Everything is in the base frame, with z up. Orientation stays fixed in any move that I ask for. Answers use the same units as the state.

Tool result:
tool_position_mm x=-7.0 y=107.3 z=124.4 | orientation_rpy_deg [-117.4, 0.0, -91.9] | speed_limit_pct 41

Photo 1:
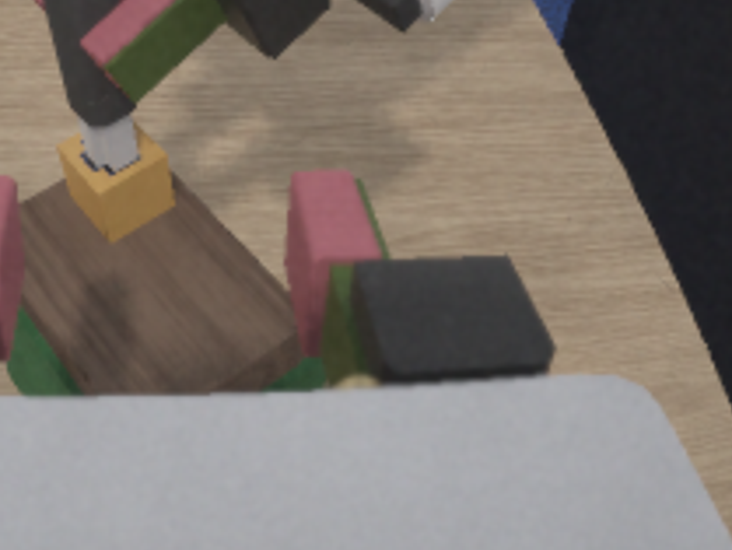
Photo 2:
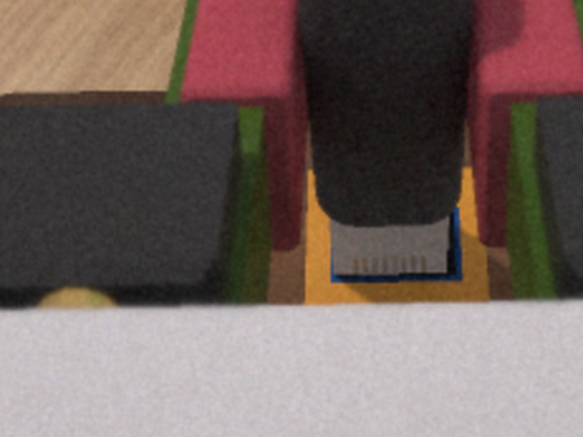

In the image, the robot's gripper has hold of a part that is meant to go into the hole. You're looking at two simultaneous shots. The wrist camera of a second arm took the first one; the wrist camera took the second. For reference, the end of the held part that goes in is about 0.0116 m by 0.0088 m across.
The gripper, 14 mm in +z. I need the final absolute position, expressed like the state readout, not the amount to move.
x=-7.0 y=107.3 z=138.4
